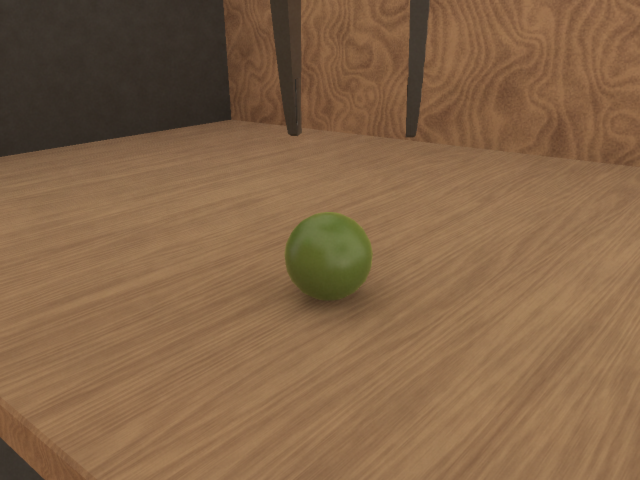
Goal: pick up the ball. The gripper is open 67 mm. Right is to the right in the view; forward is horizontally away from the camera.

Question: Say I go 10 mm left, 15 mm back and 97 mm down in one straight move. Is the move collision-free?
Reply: No.
